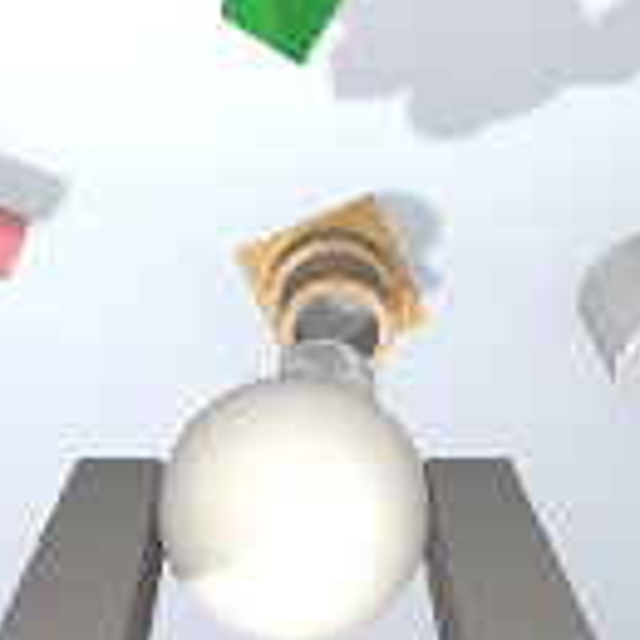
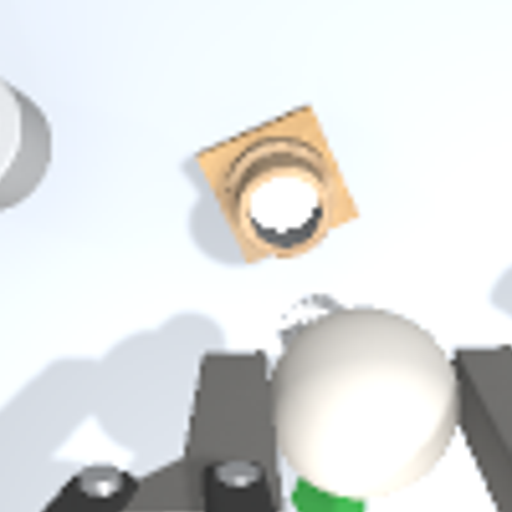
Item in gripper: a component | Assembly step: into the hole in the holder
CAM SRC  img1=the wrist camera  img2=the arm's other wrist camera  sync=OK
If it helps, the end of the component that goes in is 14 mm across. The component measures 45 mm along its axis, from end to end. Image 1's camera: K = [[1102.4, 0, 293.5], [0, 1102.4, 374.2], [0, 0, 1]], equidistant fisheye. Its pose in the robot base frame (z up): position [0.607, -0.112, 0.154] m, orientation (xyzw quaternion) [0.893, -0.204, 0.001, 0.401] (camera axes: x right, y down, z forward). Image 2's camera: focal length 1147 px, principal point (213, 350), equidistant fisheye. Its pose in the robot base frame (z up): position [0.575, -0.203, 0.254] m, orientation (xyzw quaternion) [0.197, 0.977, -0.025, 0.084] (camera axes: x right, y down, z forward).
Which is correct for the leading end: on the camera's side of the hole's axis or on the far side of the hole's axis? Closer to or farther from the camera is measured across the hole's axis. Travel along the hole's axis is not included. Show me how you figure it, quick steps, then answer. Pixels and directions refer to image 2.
Image 2: leading end at (318, 331), hole at (285, 213)
Image 1: leading end at (324, 385), hole at (336, 334)
Let g be the gap along the axis, d the offset away from image 2's camera, and s the offset to the right in image 2
s ≈ 0.9 mm
In image 2 it looks 20.8 mm out along the axis: 0.26 g + 0.97 d - 0.01 s = 20.8
In image 1 it looks 6.3 mm out along the axis: 0.38 g - 0.92 d + 0.11 s = 6.3
Solving: g = 41.4 mm, d = 10.4 mm
So: Far side
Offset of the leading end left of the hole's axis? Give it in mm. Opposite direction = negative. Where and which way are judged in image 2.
-0.9
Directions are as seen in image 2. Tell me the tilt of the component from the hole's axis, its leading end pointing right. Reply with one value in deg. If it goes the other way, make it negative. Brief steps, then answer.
Leading end at (318, 331)
30 mm back along its center line: (362, 401)
If it were straight, that would be at (335, 402)
The difference has a component of 26.2 px right
At about 6.9 px/mm, that's 26.2 / 6.9 = 3.8 mm
Its rear end leans asin(3.8 / 30) = 7° that way, so its leading end points left
So: -7
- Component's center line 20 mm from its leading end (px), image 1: (306, 460)
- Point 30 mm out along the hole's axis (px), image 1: (344, 414)
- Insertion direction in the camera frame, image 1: [0.00, -0.41, 0.91]
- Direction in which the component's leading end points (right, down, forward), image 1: [0.13, -0.41, 0.90]
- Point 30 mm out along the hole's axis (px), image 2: (295, 255)
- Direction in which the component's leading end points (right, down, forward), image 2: [-0.13, -0.36, 0.93]
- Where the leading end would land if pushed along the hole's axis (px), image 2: (301, 259)
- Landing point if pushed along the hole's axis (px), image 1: (317, 278)
